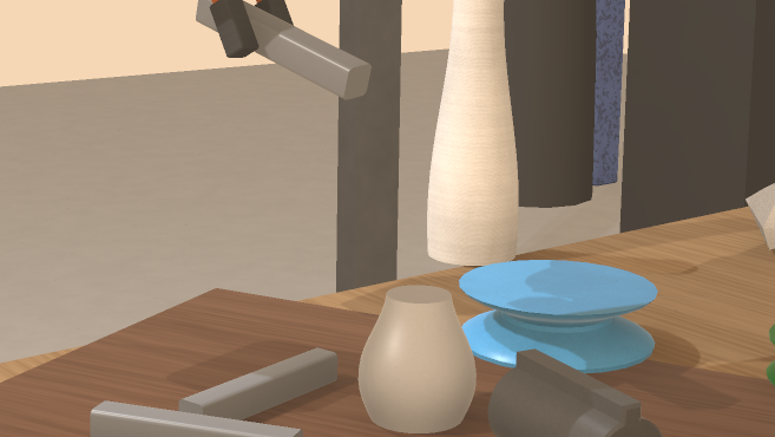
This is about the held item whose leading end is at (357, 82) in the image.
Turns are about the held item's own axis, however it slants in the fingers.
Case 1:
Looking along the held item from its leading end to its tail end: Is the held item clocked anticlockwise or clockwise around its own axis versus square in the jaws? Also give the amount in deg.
8° anticlockwise
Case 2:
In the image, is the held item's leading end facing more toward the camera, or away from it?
Toward
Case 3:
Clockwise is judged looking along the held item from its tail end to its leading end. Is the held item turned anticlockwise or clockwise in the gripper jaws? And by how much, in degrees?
8° clockwise
